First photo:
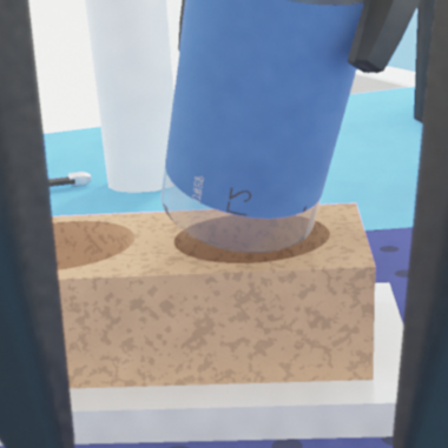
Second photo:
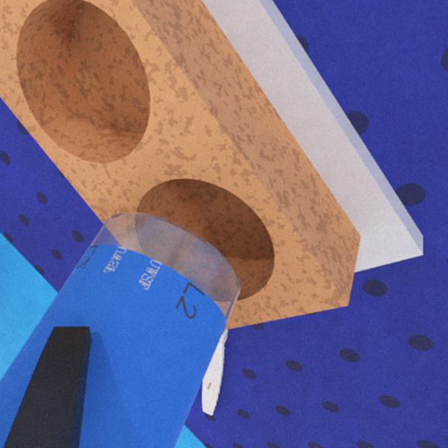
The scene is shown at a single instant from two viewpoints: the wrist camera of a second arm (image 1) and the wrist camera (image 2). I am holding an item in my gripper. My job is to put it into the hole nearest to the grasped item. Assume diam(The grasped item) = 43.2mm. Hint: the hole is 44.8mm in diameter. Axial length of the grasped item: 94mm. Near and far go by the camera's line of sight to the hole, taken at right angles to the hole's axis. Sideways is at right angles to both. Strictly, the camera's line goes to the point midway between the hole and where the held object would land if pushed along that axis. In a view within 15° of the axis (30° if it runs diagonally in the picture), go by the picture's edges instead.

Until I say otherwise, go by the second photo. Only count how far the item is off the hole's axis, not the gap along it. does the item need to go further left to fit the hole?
no

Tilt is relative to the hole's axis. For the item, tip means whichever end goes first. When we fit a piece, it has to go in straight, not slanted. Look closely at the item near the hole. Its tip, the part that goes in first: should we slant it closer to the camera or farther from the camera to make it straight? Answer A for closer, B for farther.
B

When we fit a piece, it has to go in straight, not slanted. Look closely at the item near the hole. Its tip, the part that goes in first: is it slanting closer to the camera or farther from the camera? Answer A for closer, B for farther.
A

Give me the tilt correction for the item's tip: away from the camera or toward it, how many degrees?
Away from the camera, 18.8°

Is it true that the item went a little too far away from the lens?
Yes

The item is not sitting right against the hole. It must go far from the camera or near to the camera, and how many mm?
Near to the camera, by 2.0 mm.

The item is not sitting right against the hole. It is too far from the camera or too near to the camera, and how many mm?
Too far from the camera, by 2.0 mm.
